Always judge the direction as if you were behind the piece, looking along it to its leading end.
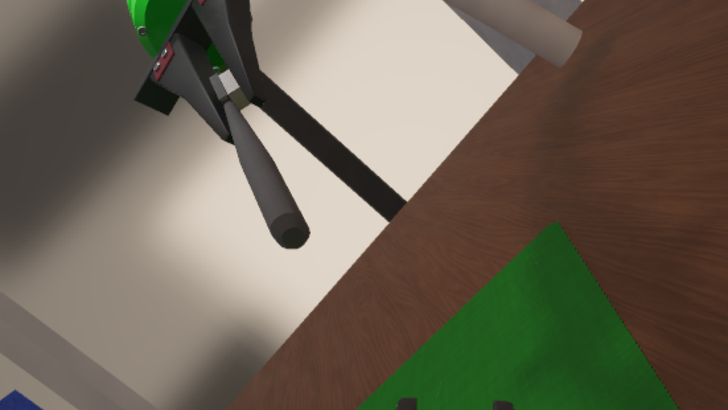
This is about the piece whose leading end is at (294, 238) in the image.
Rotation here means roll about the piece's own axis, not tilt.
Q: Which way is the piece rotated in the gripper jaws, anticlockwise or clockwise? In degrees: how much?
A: 26 deg anticlockwise
